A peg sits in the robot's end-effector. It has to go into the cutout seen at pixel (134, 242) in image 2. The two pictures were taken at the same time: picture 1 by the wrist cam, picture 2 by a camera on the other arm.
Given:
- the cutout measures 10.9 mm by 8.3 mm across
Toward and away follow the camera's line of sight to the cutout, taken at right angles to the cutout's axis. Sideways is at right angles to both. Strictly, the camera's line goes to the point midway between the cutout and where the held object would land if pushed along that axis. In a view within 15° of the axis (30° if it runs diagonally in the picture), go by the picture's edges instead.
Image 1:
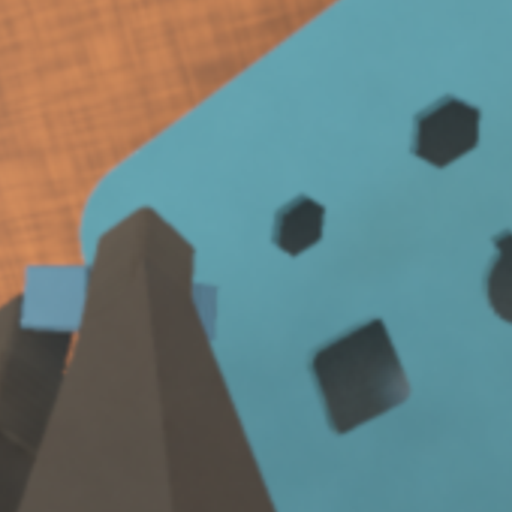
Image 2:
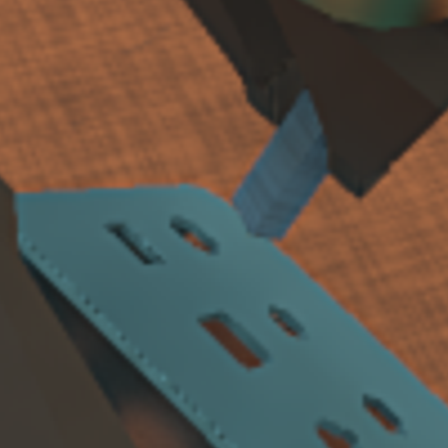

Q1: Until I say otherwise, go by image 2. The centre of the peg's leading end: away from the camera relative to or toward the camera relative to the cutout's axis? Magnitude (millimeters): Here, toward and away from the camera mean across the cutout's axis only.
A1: Away, 10.3 mm
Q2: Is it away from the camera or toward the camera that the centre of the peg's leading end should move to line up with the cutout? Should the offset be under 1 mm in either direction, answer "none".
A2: Toward
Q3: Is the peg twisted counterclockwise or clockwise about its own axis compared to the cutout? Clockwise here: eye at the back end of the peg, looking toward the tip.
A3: Clockwise
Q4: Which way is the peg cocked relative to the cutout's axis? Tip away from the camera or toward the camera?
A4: Away
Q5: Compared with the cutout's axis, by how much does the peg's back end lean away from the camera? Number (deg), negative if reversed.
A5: -10
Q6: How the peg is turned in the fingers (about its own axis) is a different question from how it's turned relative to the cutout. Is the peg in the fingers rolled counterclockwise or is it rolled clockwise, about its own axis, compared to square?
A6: Clockwise
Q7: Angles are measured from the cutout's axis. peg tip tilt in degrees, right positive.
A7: 3
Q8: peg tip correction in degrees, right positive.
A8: -3
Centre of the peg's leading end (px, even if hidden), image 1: [187, 312]
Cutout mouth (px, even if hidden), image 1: [210, 454]
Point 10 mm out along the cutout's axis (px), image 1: [169, 446]
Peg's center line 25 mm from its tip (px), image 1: [72, 298]
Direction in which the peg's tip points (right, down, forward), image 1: [0.50, 0.17, 0.85]
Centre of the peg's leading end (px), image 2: [254, 221]
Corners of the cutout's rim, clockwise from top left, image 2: [104, 224], [125, 222], [164, 259], [144, 263]
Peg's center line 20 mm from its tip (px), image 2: [309, 141]
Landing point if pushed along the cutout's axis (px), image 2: [211, 277]
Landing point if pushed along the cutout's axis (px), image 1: [244, 333]
